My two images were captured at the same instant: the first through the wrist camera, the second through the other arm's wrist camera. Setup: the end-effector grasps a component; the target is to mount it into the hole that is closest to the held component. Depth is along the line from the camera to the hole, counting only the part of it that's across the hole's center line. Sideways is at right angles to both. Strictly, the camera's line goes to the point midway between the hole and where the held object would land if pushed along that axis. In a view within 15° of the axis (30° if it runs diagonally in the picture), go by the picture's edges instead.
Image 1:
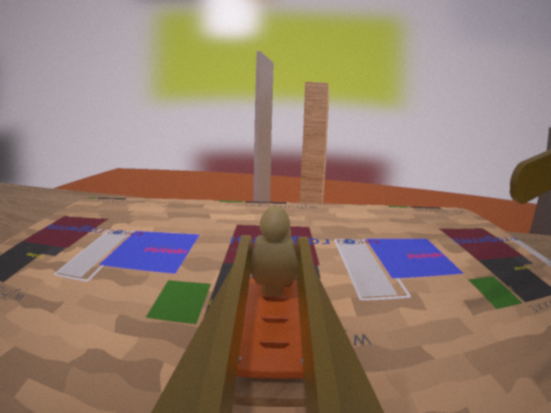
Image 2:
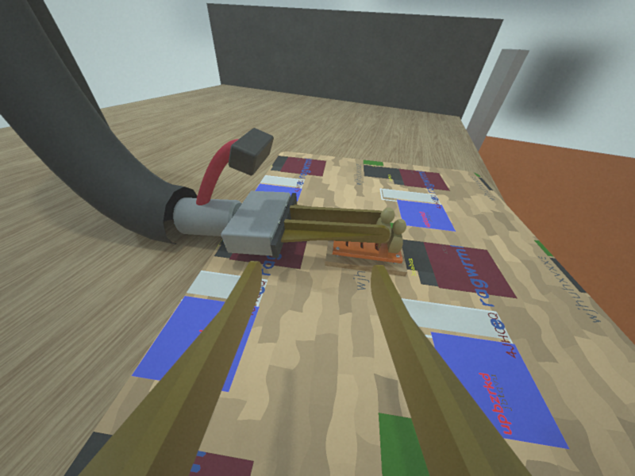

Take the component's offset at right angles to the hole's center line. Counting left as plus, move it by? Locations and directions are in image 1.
-1.6 mm

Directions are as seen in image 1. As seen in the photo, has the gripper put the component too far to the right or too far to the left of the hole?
It has put it too far to the left.

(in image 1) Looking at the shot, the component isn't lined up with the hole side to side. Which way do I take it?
Right

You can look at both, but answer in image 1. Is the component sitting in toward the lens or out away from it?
out

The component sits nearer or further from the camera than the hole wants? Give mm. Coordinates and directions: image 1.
Further, 2.0 mm.
